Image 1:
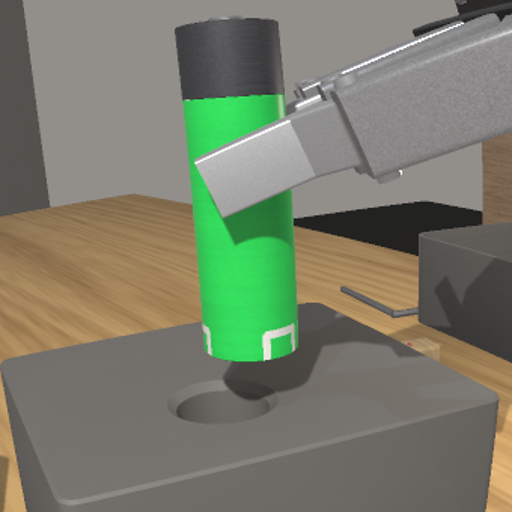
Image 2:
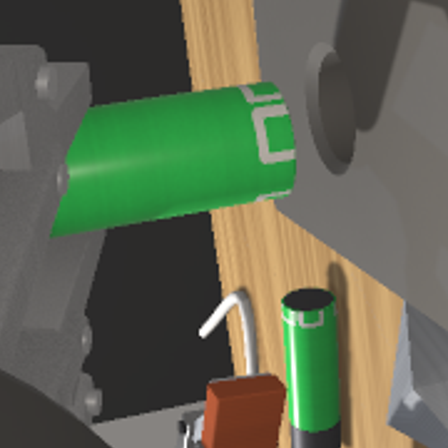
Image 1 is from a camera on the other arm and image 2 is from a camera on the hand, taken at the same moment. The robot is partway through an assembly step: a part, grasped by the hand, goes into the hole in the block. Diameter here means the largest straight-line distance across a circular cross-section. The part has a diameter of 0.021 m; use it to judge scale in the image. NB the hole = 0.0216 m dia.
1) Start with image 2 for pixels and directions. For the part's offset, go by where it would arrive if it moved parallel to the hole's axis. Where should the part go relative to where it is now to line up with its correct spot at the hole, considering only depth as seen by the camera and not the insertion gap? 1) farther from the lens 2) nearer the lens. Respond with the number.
1

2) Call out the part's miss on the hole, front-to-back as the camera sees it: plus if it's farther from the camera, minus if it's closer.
-5.9 mm

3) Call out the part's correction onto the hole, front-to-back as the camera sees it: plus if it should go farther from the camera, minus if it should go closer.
+5.9 mm

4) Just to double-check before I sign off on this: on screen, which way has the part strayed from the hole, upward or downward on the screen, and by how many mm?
Downward, 4.0 mm

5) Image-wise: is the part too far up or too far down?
Too far down

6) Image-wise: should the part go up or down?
Up
